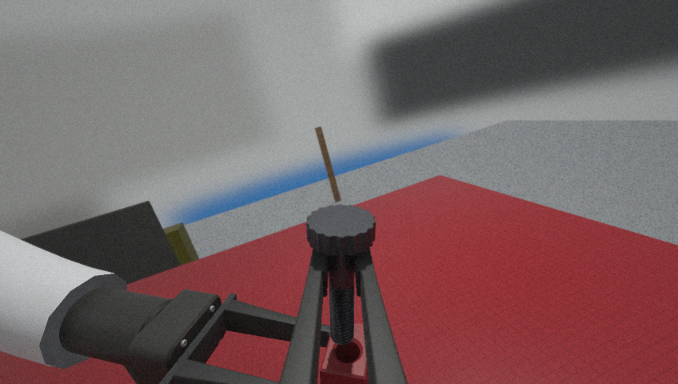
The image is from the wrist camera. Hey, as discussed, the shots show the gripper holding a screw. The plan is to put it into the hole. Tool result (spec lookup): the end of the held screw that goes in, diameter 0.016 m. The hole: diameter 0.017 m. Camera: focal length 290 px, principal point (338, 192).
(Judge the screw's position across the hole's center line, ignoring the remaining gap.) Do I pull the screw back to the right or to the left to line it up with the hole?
right
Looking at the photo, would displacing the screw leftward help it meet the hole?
No
